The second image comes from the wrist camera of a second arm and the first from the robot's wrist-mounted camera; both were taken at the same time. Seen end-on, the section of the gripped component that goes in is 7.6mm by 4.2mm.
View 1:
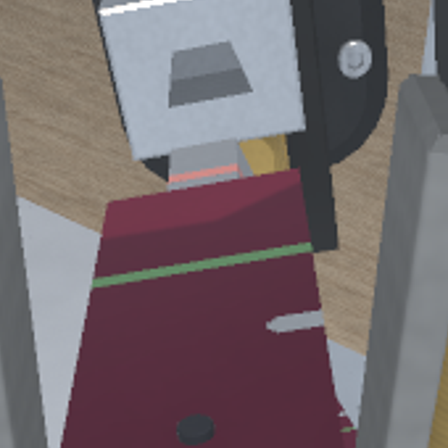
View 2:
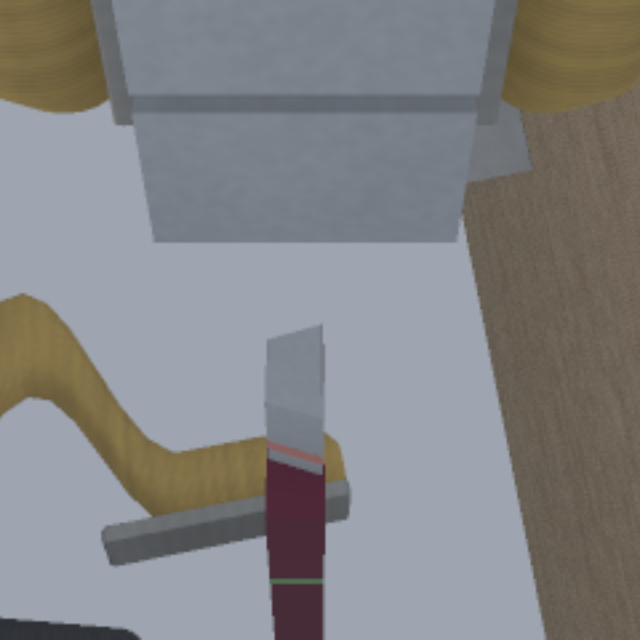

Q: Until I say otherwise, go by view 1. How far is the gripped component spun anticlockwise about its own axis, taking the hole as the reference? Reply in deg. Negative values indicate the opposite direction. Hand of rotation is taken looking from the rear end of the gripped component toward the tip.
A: 0
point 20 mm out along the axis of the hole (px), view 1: (204, 146)
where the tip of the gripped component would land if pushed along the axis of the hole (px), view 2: (288, 112)
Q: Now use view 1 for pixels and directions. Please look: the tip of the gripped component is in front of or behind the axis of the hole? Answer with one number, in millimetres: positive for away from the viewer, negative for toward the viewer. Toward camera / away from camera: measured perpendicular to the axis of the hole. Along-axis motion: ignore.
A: -1
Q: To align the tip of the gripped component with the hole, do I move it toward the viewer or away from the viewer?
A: away
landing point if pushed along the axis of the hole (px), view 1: (209, 62)
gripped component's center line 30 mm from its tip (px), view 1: (206, 372)
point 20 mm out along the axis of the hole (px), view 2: (307, 303)
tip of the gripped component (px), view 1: (208, 169)
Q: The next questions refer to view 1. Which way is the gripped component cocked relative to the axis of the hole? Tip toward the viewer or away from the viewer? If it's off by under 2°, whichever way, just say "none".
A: none
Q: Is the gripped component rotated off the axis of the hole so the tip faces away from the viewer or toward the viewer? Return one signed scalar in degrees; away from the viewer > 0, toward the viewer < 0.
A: 0
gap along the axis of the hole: 28 mm
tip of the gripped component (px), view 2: (294, 369)
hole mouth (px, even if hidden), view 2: (306, 105)
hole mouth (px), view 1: (205, 73)
